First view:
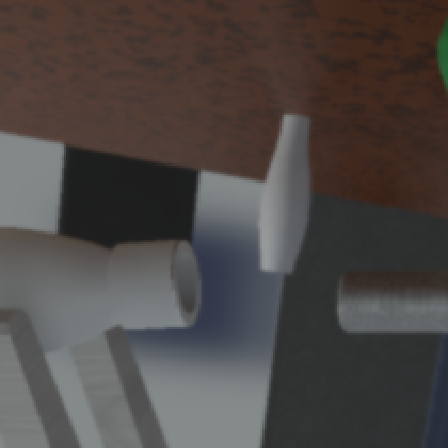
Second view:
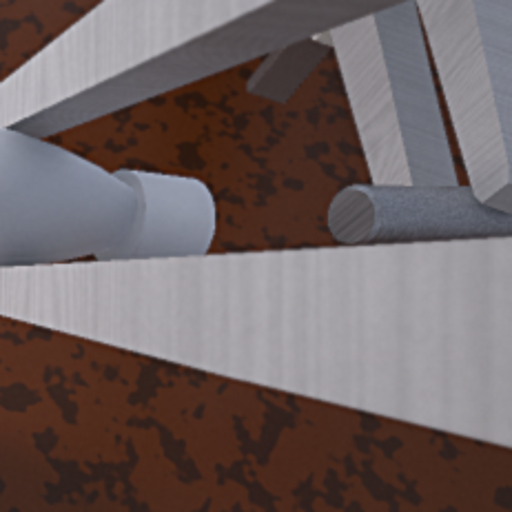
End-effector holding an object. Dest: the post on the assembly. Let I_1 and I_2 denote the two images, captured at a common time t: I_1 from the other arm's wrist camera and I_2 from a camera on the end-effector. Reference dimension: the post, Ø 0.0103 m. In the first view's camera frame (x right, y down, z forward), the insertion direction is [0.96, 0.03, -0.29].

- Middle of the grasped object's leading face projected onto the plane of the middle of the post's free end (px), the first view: (343, 281)
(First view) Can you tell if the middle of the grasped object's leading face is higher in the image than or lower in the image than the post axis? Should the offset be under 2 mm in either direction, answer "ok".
Higher
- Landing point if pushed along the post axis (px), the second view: (335, 226)
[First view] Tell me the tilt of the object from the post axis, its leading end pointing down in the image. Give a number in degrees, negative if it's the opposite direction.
-3
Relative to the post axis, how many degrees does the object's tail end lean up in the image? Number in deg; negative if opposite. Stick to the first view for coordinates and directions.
-3
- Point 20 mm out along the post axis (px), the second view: (243, 216)
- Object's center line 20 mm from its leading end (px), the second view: (69, 212)
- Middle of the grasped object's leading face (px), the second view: (182, 226)
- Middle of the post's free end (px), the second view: (350, 216)
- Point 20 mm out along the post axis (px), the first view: (233, 301)
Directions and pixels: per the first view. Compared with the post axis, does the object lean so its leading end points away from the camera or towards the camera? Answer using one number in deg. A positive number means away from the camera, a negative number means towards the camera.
6
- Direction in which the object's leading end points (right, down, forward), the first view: [0.98, -0.03, -0.20]
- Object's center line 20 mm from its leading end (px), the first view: (84, 289)
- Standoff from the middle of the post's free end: 28.6 mm
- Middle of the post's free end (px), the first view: (343, 301)
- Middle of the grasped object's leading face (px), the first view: (187, 283)
